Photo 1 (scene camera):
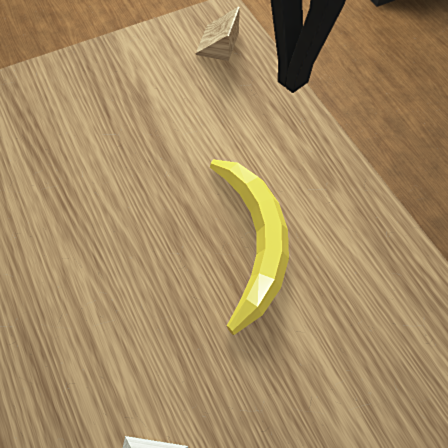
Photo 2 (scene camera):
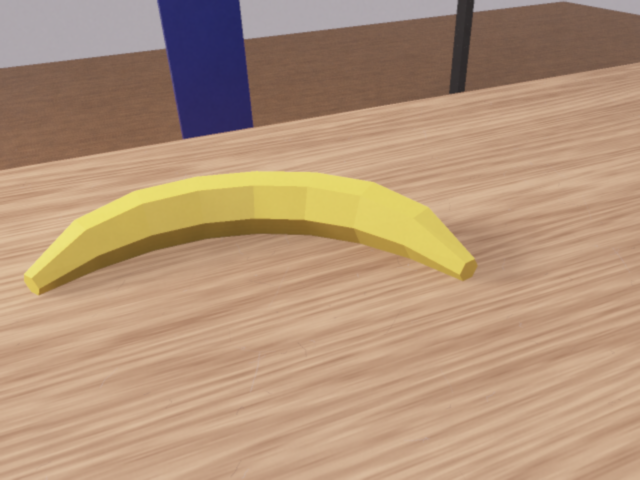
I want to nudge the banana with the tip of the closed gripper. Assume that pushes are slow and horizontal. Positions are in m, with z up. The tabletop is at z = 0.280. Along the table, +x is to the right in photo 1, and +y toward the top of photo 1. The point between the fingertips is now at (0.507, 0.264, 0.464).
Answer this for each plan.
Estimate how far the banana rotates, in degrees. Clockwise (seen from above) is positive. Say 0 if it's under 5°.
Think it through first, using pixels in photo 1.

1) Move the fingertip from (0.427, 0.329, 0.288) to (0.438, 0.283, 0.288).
Center of mass: (259, 232)
Path: (203, 152) to (212, 185)
Looking along the push, its line passes 0.033 m right of the center of mass.
The fingertip meets that side 49° from head-on, so it slides along it, and the force ends up near the center of mass.
Answer: 0
